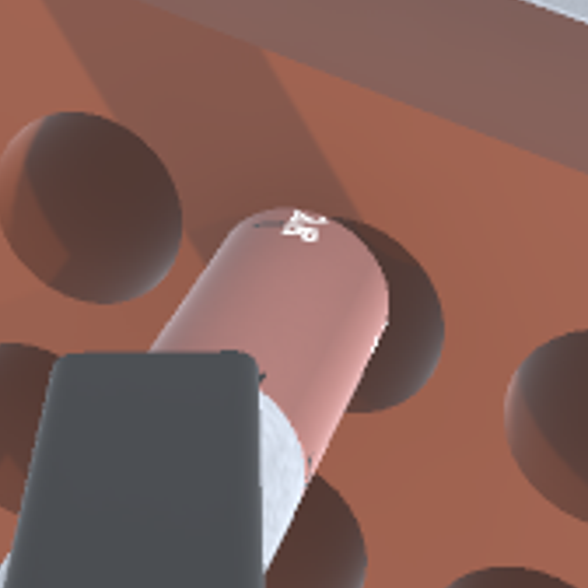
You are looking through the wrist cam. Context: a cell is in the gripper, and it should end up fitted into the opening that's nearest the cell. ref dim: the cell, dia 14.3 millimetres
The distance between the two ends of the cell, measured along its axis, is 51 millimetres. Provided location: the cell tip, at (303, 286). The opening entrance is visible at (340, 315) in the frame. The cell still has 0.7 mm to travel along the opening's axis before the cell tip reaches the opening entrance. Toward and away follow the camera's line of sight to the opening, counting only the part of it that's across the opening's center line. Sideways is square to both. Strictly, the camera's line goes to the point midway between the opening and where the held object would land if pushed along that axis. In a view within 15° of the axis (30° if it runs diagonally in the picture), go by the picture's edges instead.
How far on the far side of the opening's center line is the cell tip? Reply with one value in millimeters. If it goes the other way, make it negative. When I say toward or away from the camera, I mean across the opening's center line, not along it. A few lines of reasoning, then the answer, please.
Tip at (303, 286), opening at (340, 315)
Gap along the axis ≈ 0.7 mm
Pushed straight in, it lands at (305, 282)
Its miss has a component of 7.7 px toward the camera
Scale that way ≈ 10.84 px/mm
Offset = 7.7 / 10.84 = 0.7 mm
=> -0.7
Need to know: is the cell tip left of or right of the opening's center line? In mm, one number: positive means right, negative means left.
-3.7
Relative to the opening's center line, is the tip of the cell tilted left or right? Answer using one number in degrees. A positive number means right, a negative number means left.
-3
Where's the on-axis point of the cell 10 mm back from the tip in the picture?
(262, 356)
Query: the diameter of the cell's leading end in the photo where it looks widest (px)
181 px
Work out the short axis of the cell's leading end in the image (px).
146 px
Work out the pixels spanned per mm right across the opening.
12.8
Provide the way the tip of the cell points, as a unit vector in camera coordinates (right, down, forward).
[0.32, -0.32, 0.89]
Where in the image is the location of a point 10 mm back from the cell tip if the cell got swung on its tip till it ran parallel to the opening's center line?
(261, 346)
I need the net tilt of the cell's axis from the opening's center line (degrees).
5°
